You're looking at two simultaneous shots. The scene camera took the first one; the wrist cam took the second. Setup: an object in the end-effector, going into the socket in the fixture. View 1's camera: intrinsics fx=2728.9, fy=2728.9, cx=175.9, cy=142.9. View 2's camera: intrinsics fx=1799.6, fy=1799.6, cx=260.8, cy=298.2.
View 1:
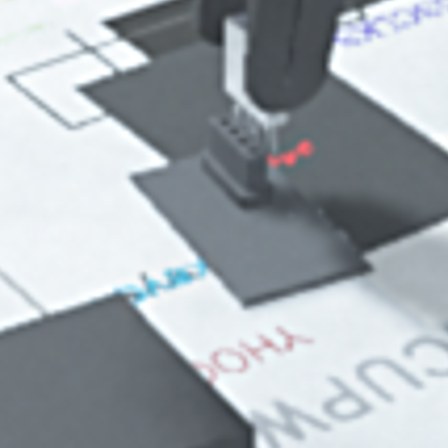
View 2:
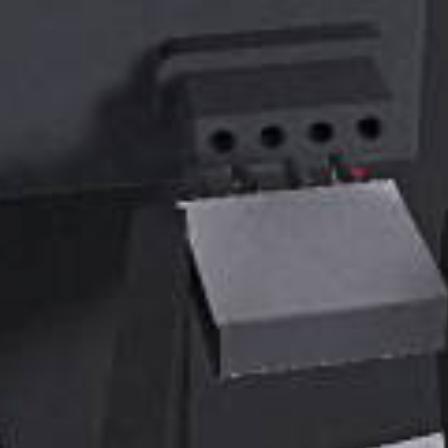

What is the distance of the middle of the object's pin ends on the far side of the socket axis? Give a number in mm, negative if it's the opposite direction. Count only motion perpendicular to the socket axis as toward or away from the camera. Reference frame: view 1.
-1

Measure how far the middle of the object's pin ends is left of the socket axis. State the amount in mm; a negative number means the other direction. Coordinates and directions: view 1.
-4

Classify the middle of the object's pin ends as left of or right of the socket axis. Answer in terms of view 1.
Right
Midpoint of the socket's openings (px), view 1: (238, 135)
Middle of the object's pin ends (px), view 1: (255, 137)
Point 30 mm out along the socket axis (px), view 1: (241, 33)
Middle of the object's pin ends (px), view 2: (265, 167)
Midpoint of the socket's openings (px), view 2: (295, 136)
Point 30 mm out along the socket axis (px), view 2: (363, 303)
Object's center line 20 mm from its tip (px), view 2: (308, 274)
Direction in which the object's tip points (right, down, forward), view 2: [-0.20, -0.56, 0.80]
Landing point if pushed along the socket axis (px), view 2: (264, 165)
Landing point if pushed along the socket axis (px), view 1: (255, 138)
